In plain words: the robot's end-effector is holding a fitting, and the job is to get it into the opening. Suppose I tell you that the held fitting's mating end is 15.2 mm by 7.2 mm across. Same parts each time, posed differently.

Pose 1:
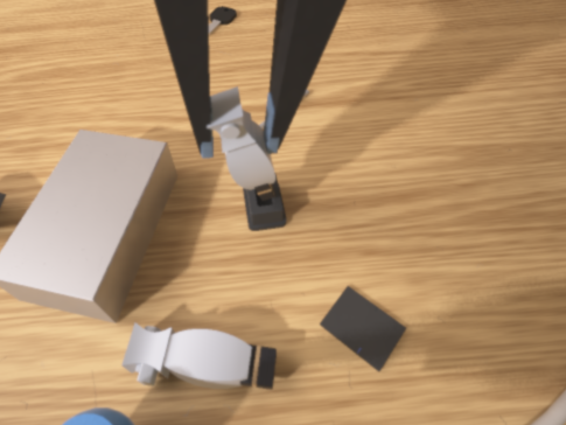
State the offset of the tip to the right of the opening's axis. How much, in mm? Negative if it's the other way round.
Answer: 1.6

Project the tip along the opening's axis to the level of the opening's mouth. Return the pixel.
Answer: (266, 194)

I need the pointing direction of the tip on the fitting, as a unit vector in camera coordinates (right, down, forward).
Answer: [0.31, 0.55, 0.78]

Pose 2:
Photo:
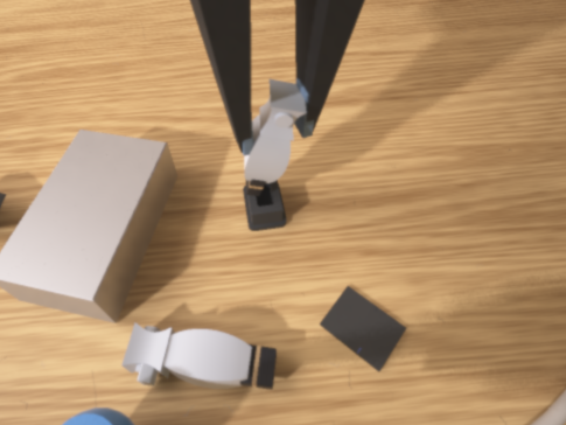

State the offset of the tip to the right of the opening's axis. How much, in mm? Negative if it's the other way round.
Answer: -5.7

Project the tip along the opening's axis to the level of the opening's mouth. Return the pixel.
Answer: (253, 190)

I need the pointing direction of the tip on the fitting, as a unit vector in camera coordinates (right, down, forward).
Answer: [-0.23, 0.61, 0.75]

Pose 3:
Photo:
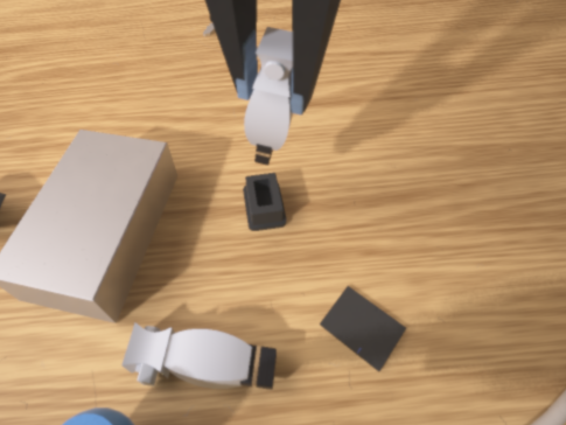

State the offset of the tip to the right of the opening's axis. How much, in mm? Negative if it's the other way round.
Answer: 1.3

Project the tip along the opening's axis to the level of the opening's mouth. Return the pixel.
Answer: (265, 185)

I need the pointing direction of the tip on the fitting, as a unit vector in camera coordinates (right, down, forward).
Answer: [-0.07, 0.61, 0.79]

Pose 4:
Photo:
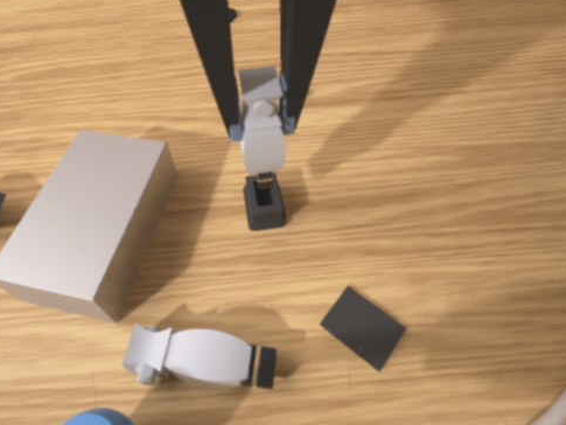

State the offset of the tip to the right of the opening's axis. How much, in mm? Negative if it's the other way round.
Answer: 0.0

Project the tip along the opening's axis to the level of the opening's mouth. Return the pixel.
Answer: (263, 192)

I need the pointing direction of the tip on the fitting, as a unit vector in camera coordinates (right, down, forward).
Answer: [0.04, 0.60, 0.80]

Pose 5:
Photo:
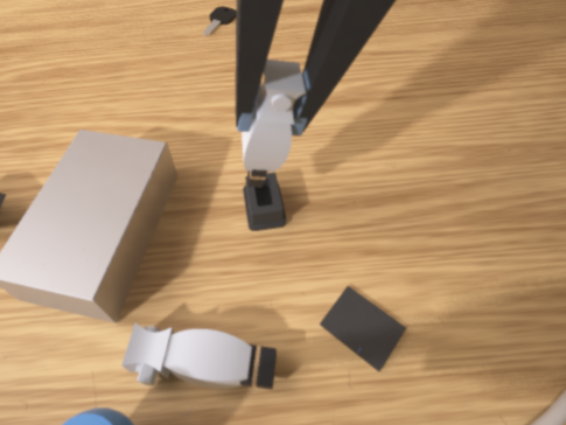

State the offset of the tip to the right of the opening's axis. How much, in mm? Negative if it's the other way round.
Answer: -4.5

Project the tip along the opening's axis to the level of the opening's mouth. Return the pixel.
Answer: (255, 196)

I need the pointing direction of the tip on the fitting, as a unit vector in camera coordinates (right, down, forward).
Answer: [-0.17, 0.61, 0.77]
